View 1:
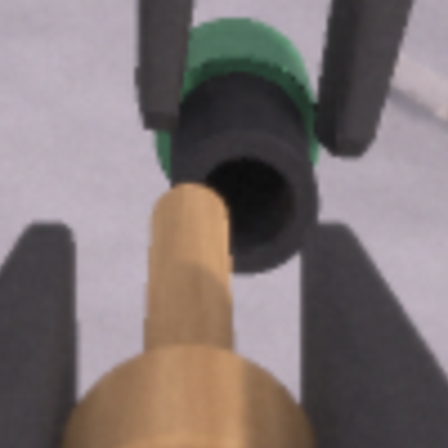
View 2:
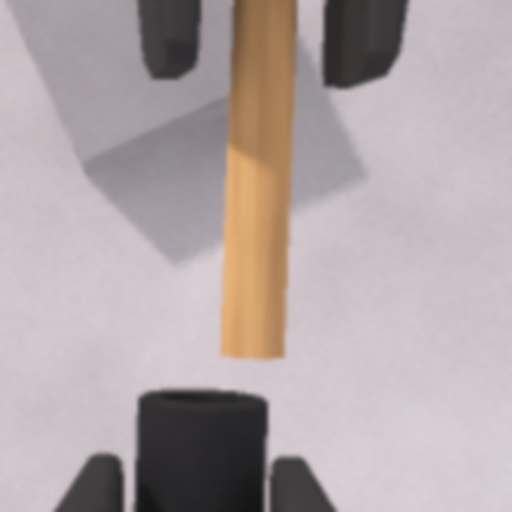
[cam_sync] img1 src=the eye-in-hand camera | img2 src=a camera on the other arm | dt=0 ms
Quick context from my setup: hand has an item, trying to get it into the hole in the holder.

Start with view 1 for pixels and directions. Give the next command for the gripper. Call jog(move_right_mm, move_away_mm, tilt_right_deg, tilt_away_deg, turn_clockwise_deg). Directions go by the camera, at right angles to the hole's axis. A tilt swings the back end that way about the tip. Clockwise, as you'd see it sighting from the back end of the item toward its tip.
jog(4.5, 0.1, 0, 0, 0)
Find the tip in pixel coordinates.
(188, 221)
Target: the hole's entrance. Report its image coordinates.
(244, 204)
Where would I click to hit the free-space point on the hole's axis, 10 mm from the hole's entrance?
(248, 246)
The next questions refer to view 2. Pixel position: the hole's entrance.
(203, 396)
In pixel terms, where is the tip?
(252, 355)
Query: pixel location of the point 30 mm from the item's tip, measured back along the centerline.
(264, 35)
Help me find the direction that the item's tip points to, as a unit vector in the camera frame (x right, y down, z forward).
[-0.04, 1.00, 0.01]
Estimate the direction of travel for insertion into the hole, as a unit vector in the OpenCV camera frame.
[-0.04, 1.00, 0.01]
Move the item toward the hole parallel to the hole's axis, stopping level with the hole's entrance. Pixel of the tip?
(250, 397)
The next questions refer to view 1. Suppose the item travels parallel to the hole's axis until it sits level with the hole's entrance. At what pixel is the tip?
(188, 205)
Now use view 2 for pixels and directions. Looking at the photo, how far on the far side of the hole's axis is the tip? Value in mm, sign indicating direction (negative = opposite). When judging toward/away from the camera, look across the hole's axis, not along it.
1
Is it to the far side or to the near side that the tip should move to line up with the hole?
near side
